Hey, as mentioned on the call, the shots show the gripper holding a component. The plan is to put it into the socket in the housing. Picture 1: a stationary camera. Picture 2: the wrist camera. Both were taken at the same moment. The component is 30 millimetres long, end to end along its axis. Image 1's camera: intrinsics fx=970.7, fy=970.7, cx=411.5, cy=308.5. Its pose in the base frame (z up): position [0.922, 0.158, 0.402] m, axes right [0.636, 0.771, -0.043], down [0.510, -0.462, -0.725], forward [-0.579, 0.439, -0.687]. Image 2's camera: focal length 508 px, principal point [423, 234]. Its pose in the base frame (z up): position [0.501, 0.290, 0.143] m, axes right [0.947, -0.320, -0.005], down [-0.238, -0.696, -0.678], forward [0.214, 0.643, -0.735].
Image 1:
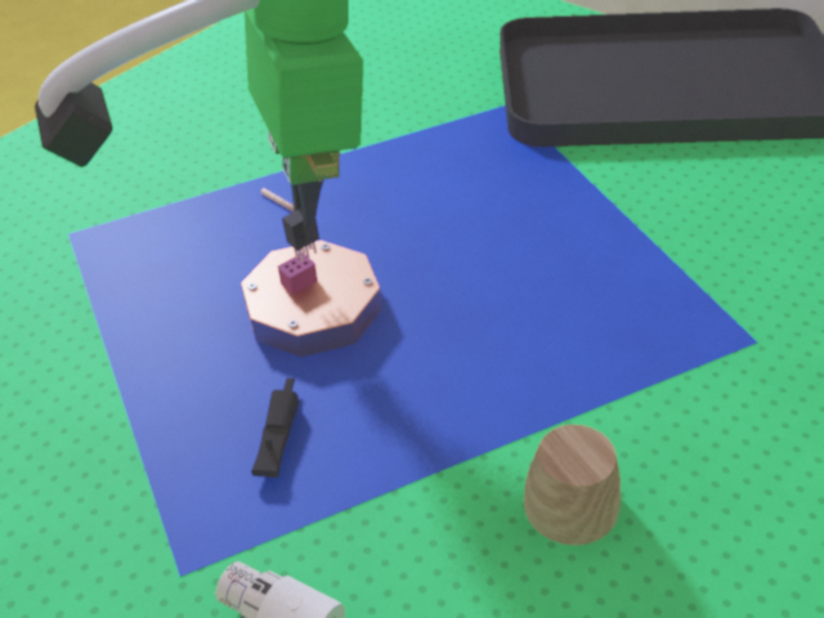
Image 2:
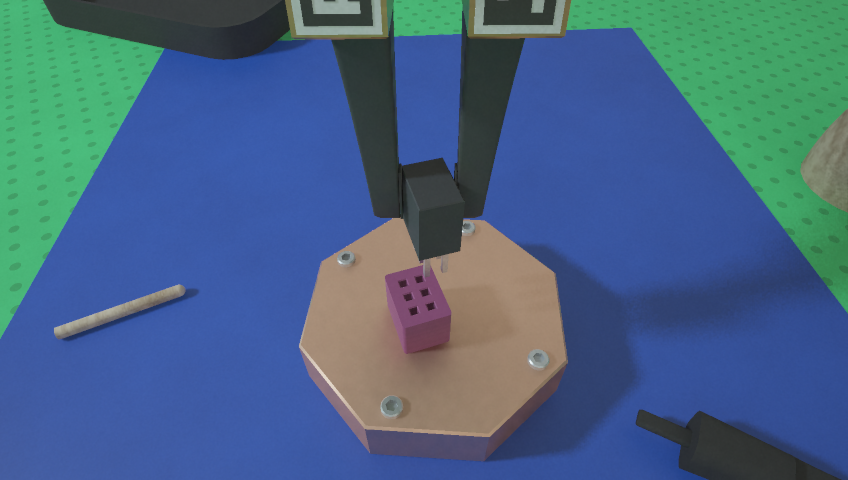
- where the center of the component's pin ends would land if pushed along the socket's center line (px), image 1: [307, 265]
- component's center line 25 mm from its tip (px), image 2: [431, 196]
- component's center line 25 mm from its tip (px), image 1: [299, 222]
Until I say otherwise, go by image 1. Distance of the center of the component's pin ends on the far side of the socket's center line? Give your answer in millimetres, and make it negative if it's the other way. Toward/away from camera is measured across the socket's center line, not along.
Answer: -2.5
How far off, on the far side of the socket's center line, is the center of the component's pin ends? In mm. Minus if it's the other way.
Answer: -2.5
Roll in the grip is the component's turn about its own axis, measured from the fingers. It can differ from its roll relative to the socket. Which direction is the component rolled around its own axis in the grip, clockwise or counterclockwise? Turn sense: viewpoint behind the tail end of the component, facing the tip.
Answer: counterclockwise
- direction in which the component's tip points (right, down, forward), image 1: [0.07, 0.71, 0.70]
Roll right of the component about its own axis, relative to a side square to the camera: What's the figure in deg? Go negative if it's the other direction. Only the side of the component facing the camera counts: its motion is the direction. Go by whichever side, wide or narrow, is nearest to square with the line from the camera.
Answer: 26
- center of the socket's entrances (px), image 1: [296, 264]
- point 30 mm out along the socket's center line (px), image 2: [415, 221]
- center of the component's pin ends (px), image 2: [429, 258]
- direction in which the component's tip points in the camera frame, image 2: [0.00, 0.65, 0.76]
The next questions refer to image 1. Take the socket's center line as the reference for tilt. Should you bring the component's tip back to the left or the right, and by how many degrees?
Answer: The left, 2°
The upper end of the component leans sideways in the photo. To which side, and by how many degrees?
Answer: Left, 2°
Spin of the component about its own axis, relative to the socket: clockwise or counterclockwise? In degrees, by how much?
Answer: clockwise, 2 deg
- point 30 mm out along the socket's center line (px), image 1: [289, 225]
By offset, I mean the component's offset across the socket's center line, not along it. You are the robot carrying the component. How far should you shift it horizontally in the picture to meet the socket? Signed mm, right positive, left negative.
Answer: -6.7 mm
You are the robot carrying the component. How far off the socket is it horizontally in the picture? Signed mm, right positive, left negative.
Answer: +6.7 mm
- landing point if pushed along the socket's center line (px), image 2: [429, 277]
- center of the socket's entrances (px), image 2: [417, 294]
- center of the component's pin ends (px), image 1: [306, 254]
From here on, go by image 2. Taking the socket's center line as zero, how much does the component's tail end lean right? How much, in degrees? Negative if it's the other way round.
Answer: 0
